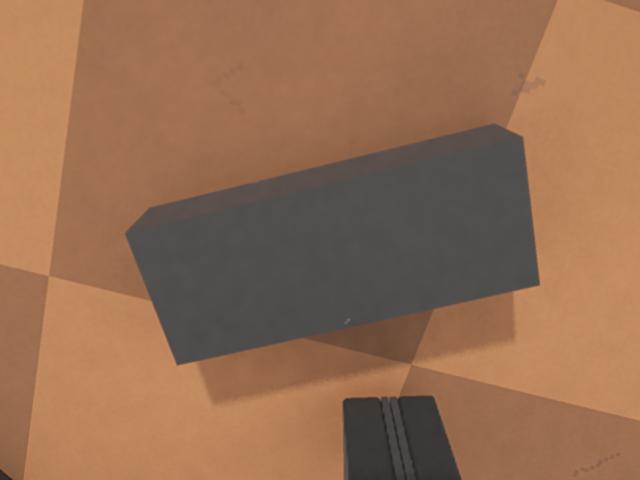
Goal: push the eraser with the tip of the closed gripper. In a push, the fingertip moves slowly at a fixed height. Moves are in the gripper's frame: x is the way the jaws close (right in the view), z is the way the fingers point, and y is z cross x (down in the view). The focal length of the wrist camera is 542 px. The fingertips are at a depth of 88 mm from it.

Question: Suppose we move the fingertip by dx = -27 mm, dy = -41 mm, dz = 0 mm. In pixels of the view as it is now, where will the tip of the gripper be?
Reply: [193, 209]

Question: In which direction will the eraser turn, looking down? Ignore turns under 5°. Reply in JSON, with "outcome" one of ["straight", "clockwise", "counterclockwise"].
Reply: {"outcome": "clockwise"}

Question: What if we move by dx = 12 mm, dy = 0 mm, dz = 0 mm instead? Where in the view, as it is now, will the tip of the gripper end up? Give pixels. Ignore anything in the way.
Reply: [463, 443]
